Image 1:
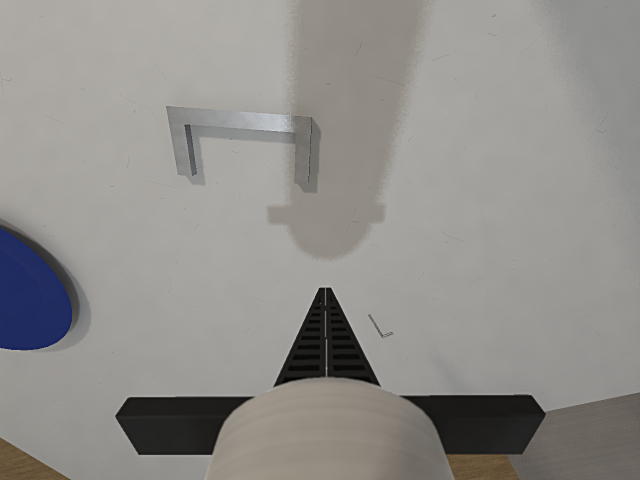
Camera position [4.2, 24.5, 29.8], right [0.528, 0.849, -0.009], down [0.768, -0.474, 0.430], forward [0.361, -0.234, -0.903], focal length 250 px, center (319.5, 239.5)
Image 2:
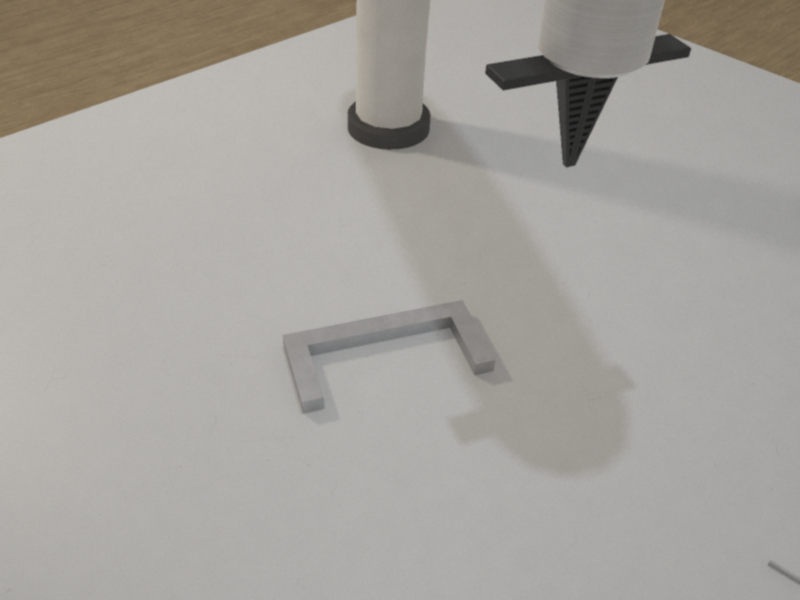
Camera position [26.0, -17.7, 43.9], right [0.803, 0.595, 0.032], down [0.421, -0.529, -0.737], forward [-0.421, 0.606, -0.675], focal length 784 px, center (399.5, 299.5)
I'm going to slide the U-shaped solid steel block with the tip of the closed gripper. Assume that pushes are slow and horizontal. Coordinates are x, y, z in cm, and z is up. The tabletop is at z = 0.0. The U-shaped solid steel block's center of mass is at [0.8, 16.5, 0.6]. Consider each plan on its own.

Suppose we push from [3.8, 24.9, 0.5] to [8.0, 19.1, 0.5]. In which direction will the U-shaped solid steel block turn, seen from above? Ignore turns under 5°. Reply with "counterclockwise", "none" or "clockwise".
clockwise

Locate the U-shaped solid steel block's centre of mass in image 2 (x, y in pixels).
[383, 342]

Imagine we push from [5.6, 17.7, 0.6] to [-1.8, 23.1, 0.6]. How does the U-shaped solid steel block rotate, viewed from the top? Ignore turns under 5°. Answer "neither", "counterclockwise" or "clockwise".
counterclockwise

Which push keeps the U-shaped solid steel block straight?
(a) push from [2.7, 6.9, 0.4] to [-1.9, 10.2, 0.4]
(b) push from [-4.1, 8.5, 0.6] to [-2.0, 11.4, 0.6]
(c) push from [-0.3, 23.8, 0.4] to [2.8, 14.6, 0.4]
(b)

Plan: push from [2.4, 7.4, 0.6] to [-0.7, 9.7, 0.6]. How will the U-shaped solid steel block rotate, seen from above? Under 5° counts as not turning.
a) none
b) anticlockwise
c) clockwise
c

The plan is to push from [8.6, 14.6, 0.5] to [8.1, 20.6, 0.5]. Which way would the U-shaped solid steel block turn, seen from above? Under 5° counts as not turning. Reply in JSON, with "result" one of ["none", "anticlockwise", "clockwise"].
{"result": "anticlockwise"}

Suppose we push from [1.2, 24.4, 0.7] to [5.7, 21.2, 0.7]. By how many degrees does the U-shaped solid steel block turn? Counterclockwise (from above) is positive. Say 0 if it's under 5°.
-18

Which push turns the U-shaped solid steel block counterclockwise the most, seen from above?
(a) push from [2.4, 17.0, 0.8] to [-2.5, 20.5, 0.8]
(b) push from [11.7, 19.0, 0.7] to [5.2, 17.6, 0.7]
(a)

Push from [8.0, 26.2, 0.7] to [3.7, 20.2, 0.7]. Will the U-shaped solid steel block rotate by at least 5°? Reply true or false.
false

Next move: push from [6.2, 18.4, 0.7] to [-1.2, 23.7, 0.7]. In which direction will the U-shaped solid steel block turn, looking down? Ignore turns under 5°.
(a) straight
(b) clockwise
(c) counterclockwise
c

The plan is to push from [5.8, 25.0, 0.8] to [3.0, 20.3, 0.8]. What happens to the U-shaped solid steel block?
It slides along with almost no turn.

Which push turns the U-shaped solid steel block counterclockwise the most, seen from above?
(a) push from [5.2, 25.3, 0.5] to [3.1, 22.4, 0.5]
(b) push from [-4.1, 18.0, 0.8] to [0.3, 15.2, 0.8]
(b)

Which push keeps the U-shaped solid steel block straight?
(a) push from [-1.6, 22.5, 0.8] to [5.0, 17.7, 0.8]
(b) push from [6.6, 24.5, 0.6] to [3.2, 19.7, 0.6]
(b)
